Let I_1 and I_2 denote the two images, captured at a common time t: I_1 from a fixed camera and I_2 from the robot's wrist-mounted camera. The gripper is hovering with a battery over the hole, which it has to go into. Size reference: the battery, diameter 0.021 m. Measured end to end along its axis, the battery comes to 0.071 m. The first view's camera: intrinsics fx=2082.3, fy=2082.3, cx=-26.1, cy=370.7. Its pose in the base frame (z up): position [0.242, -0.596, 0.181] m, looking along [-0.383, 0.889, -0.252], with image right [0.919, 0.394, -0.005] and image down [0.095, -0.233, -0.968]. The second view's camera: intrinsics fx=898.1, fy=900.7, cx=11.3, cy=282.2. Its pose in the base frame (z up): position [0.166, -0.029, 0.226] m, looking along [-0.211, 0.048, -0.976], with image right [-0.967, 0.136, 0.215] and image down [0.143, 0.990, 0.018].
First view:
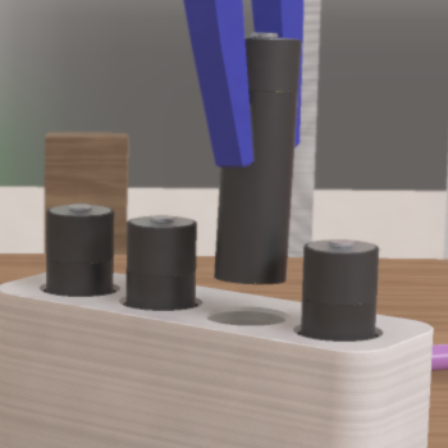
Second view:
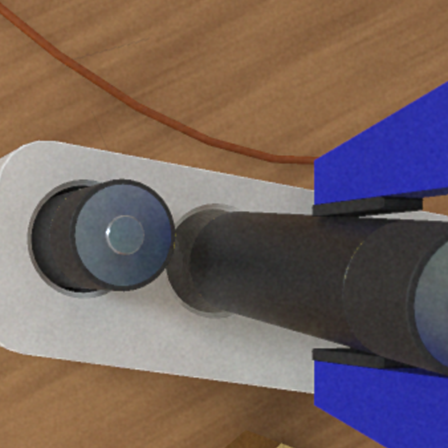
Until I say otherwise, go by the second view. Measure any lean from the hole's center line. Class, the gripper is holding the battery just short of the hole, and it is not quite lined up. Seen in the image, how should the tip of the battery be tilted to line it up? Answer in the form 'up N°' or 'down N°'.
down 4.7°
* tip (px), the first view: (249, 280)
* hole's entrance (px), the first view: (246, 316)
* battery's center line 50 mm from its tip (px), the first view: (260, 108)
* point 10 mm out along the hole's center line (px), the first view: (247, 282)
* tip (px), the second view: (235, 261)
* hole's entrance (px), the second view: (216, 261)
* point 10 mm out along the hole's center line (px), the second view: (237, 260)
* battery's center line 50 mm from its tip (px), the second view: (383, 286)
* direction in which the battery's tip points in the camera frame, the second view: [-0.22, -0.10, 0.97]
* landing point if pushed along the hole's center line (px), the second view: (213, 261)
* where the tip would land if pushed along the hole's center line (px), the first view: (248, 316)
